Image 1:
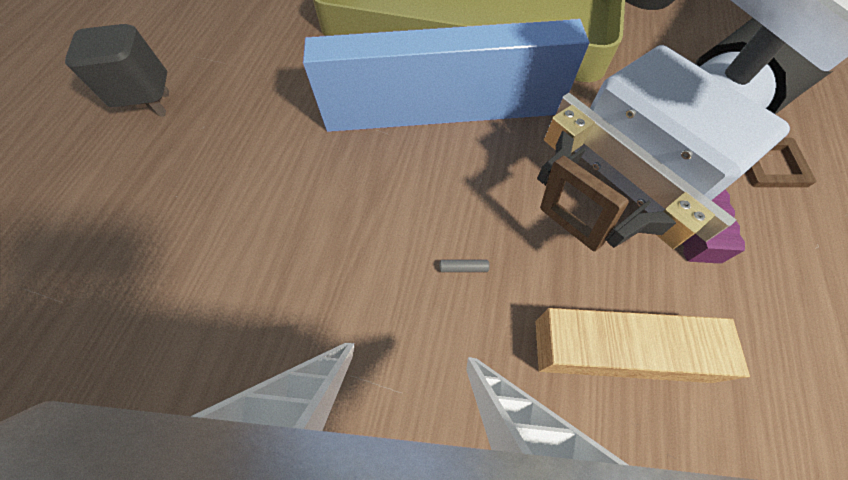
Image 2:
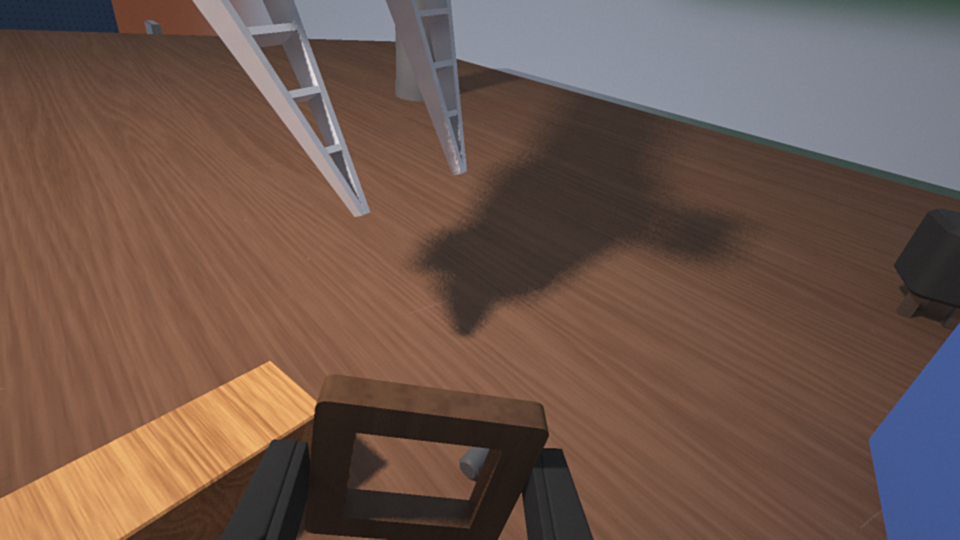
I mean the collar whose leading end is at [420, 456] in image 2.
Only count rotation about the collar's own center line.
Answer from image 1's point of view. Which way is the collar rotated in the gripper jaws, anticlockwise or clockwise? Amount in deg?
Anticlockwise, 8°
